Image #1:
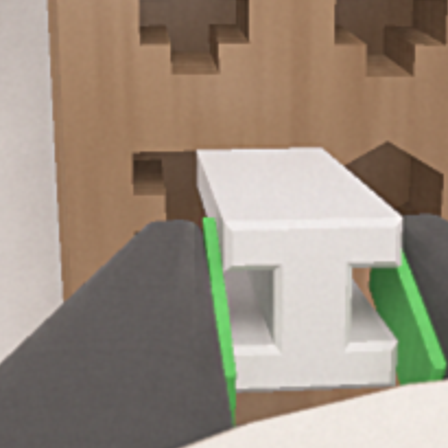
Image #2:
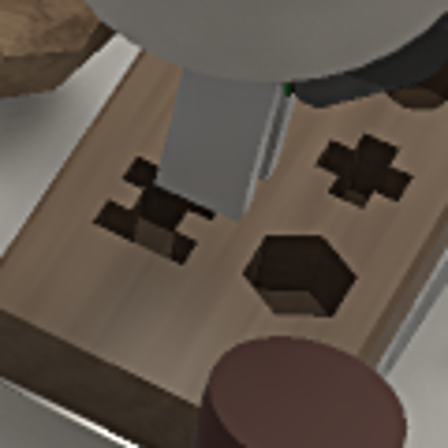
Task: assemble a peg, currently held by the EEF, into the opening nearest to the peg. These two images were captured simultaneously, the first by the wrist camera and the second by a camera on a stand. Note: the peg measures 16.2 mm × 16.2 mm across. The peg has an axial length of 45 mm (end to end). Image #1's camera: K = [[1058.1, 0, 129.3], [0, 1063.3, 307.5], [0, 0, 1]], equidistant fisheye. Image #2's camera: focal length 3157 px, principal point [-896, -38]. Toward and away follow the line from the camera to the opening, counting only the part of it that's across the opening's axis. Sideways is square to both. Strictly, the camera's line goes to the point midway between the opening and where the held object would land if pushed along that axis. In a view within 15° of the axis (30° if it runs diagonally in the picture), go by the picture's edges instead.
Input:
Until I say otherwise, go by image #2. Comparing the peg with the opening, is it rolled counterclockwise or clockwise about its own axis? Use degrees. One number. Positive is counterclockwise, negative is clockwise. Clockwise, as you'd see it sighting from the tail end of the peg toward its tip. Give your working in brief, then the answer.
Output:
Across its tip, its midline runs from [177, 160] to [253, 194]
Matched to the opening, that would run from [177, 160] to [253, 194]
So it's rolled about 0°
=> 0
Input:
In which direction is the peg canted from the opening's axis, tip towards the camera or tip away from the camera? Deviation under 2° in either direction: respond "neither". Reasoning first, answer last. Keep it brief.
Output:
Tip at [215, 177]
20 mm back along its center line: [234, 106]
If it were straight, that would be at [228, 114]
The difference has a component of 9.7 px away from the camera
At about 4.49 px/mm, that's 9.7 / 4.49 = 2.2 mm
Its tail end leans asin(2.2 / 20) = 6° that way, so its tip points towards the camera
=> towards
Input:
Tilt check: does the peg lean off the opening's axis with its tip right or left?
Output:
left
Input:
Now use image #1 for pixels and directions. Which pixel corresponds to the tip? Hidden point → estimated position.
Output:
[259, 210]
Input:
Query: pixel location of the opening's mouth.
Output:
[196, 212]
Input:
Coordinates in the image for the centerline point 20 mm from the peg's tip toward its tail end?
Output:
[279, 245]
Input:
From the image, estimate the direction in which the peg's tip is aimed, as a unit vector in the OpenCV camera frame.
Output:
[0.01, -0.29, 0.96]
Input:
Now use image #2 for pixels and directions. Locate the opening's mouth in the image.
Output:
[159, 210]
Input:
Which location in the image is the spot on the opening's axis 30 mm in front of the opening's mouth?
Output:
[177, 118]
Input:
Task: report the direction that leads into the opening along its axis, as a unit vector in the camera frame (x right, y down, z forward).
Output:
[0.15, 0.62, 0.77]
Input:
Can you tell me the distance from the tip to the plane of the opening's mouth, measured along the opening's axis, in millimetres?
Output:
11.8
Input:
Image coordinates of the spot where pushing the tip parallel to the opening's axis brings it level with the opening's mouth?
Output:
[207, 212]
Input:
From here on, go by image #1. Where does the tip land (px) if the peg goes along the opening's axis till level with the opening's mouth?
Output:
[250, 184]
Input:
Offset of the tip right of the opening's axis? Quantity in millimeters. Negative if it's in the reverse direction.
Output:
8.3
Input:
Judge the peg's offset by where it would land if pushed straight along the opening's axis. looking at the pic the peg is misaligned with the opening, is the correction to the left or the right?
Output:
to the left
